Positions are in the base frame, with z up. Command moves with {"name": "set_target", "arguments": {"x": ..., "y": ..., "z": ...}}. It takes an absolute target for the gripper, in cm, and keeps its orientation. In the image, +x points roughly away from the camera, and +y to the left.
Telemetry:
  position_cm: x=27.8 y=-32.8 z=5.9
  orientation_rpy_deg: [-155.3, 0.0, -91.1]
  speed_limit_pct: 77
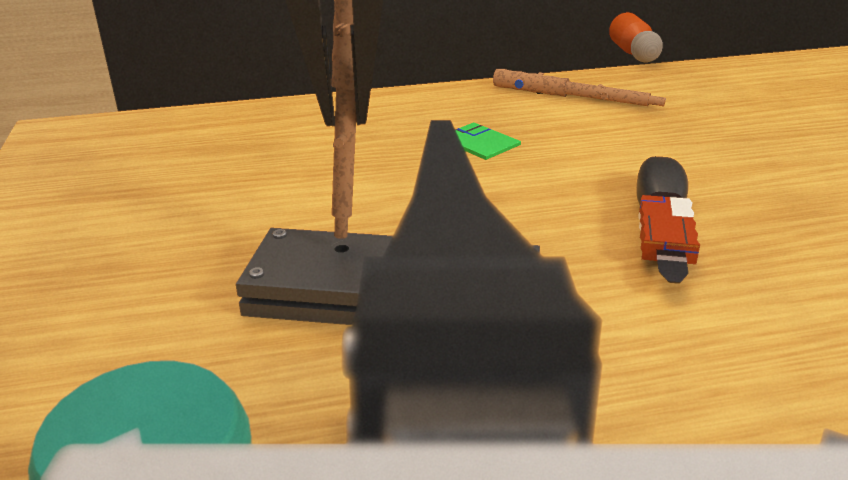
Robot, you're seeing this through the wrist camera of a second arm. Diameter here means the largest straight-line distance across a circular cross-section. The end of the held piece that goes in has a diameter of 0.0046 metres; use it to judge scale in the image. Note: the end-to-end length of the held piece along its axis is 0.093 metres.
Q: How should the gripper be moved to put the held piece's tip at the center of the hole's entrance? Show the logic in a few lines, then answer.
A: Now at x=27.8 y=-32.8 z=5.9
Move by x=0.0 y=0.0 z=-0.5
x: 27.8 + 0.0 = 27.8
y: -32.8 + 0.0 = -32.8
z: 5.9 - 0.5 = 5.4
=> {"name": "set_target", "arguments": {"x": 27.8, "y": -32.8, "z": 5.4}}

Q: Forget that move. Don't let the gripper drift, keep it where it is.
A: {"name": "set_target", "arguments": {"x": 27.8, "y": -32.8, "z": 5.9}}
